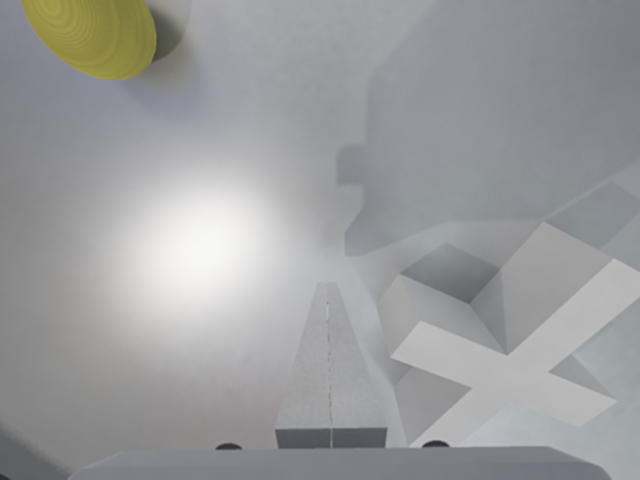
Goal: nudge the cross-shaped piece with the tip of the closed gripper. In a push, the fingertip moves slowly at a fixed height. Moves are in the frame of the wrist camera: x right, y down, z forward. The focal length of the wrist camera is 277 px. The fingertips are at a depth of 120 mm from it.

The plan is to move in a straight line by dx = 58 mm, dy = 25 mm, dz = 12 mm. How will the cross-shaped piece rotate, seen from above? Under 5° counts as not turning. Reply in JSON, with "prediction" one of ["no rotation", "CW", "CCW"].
{"prediction": "no rotation"}

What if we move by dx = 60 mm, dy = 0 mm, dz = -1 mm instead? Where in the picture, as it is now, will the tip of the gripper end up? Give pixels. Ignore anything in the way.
(467, 293)
